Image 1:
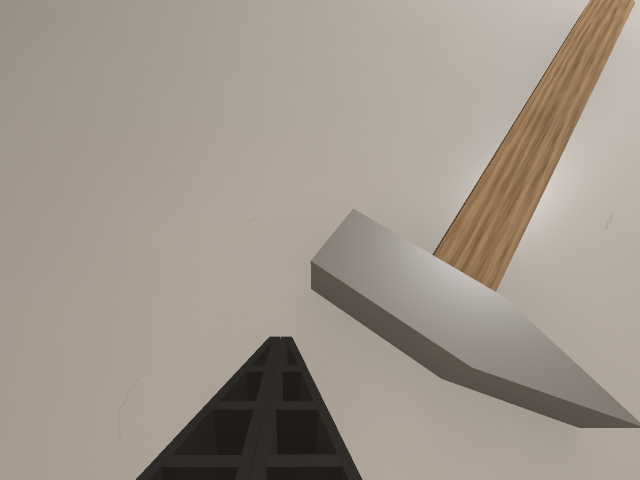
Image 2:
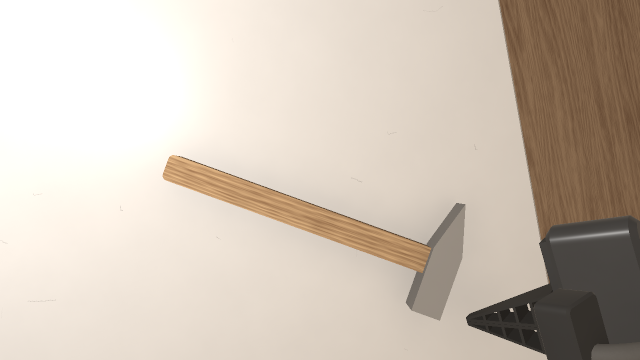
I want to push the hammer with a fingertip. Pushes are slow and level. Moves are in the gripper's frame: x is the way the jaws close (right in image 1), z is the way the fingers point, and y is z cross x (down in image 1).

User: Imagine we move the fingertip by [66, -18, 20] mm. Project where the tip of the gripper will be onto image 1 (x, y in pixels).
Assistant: [471, 271]

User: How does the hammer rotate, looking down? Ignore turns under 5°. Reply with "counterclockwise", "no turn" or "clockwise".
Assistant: no turn

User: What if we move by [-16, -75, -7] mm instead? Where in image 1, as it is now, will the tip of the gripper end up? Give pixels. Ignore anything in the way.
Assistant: [201, 84]

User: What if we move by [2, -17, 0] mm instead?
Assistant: [286, 302]
